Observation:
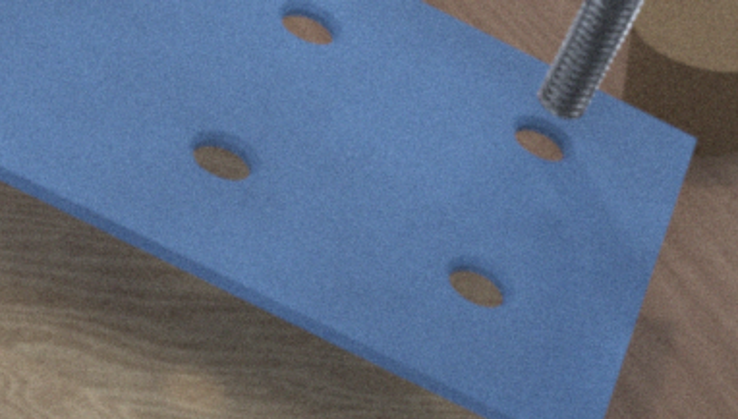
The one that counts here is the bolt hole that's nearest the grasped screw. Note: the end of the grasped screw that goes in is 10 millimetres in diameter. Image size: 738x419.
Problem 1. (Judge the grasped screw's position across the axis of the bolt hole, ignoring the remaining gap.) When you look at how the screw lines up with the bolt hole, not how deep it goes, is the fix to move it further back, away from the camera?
No
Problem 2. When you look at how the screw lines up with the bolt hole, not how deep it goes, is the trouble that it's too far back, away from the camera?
Yes
